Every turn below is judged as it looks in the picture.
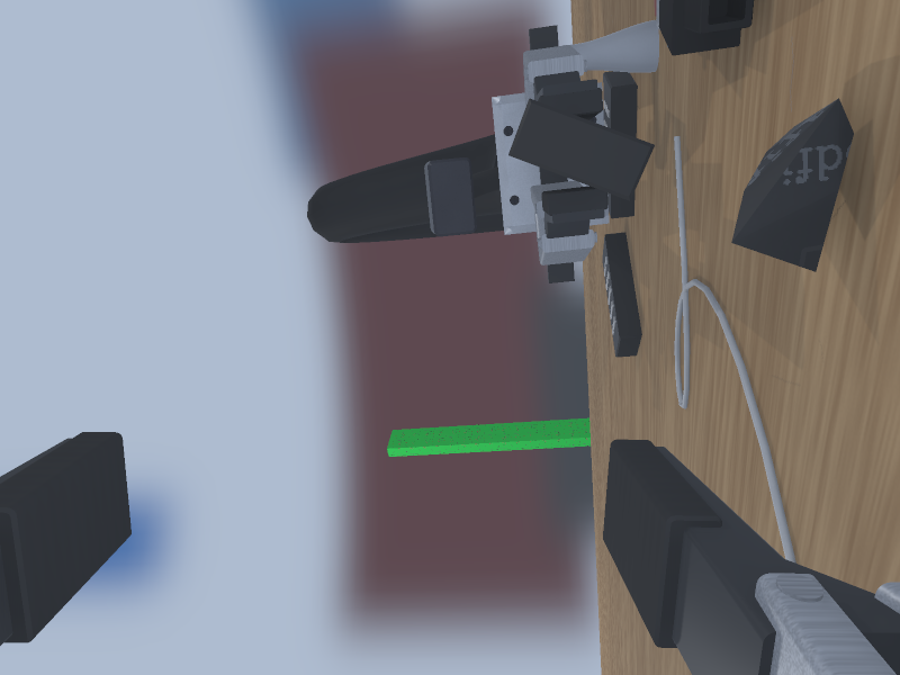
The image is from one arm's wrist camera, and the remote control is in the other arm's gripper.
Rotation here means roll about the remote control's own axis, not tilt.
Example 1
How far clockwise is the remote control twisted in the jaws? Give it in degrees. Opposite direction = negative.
27
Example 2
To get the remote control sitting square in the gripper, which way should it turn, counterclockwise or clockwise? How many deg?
Counterclockwise, 27 deg
